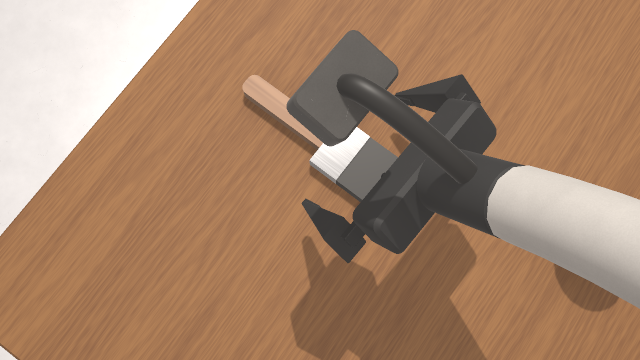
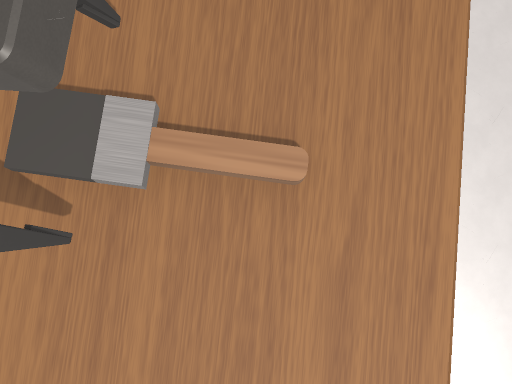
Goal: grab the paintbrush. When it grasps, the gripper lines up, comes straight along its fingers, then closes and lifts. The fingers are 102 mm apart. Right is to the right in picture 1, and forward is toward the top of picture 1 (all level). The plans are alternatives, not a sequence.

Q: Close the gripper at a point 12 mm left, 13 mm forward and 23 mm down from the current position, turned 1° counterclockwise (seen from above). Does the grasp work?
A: Yes.

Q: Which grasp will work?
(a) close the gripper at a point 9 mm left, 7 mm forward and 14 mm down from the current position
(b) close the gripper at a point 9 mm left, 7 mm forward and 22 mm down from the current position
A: (b)

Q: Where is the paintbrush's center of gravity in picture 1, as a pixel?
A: [333, 146]

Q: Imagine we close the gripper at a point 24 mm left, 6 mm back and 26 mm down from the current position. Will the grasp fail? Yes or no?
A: No

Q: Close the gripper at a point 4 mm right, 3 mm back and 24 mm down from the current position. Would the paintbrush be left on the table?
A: No
